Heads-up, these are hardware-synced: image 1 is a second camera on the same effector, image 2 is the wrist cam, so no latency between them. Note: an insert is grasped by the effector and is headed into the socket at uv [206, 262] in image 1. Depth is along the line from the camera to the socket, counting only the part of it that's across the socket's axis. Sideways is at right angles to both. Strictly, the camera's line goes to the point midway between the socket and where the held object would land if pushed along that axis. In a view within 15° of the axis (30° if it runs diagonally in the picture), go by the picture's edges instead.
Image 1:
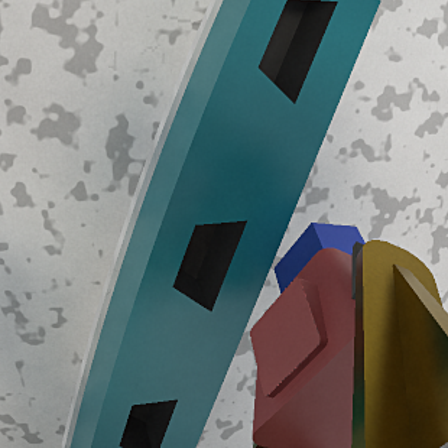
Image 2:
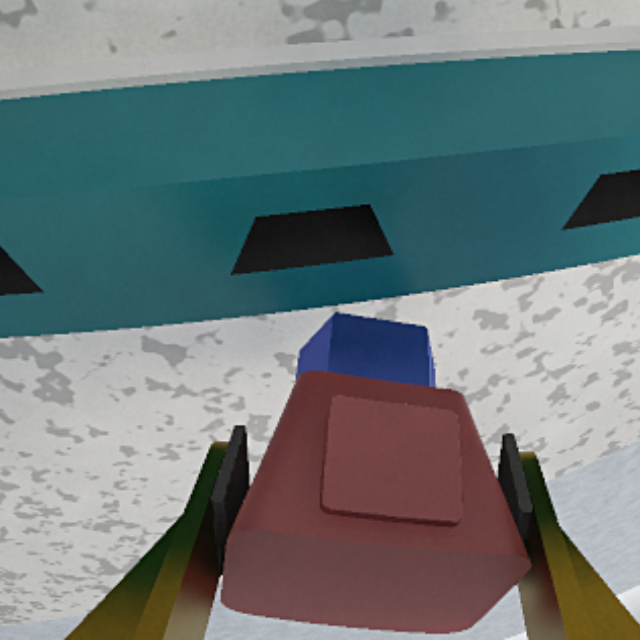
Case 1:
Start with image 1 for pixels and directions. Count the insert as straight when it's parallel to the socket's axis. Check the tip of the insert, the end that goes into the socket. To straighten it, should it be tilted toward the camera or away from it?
Away from it

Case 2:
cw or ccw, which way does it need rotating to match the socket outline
ccw

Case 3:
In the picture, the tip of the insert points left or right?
right

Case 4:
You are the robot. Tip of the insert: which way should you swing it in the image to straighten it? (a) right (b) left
b

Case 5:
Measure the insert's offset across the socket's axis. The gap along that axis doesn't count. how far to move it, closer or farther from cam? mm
closer, 12.3 mm

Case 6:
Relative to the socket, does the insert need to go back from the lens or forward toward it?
Forward toward the lens, 12.3 mm.

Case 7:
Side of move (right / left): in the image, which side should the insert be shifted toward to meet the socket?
Left

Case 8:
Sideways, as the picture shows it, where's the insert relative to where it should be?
Too far right
